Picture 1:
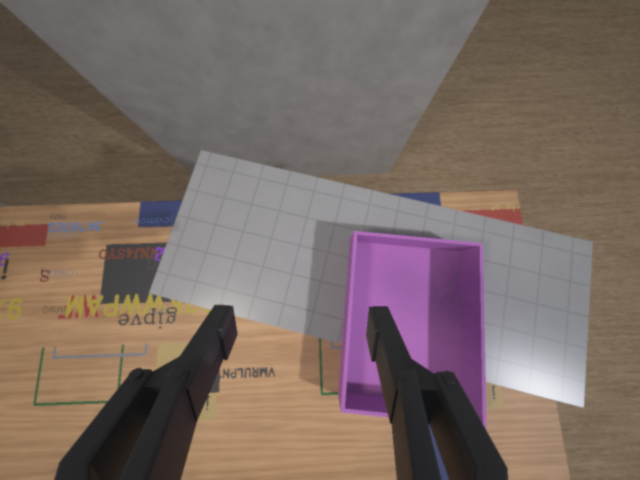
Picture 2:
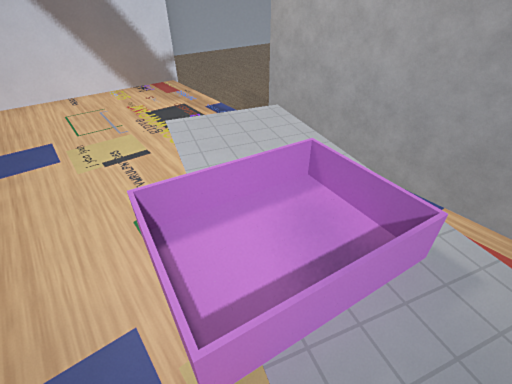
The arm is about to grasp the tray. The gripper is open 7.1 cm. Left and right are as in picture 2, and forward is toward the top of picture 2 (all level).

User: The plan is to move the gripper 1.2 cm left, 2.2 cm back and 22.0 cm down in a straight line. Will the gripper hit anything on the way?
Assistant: Yes.
